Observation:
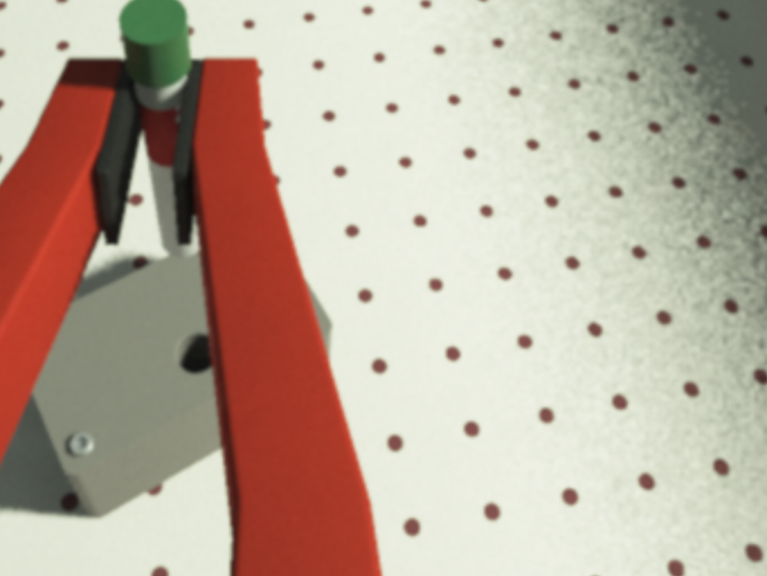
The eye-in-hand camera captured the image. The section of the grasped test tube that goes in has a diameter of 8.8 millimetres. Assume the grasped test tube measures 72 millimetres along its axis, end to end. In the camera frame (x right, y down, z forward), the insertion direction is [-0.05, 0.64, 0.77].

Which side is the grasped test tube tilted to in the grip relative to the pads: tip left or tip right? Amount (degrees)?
left, 0.9°
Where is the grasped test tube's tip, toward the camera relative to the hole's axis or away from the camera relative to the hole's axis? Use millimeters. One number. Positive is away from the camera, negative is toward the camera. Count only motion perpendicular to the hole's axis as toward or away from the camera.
2.6
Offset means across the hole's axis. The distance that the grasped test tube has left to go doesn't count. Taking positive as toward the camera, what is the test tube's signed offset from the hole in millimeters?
-2.6 mm
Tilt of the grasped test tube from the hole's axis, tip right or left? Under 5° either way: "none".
none
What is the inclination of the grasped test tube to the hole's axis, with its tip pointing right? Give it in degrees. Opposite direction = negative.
-1.1
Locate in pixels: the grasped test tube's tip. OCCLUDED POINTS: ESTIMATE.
(182, 240)
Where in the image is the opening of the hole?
(196, 352)
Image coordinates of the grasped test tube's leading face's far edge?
(179, 223)
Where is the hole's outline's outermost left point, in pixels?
(176, 357)
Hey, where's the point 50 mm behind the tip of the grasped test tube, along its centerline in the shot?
(163, 98)
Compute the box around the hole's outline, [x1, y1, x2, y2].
[175, 333, 216, 372]
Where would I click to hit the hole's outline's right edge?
(216, 348)
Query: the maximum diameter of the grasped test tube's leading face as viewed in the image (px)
39 px
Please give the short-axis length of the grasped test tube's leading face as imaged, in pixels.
34 px
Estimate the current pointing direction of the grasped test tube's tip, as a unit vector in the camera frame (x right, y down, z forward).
[-0.06, 0.65, 0.76]
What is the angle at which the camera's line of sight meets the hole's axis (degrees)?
22.6°
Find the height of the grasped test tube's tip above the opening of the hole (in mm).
52.1 mm
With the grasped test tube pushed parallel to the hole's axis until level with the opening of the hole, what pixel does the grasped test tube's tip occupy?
(200, 341)
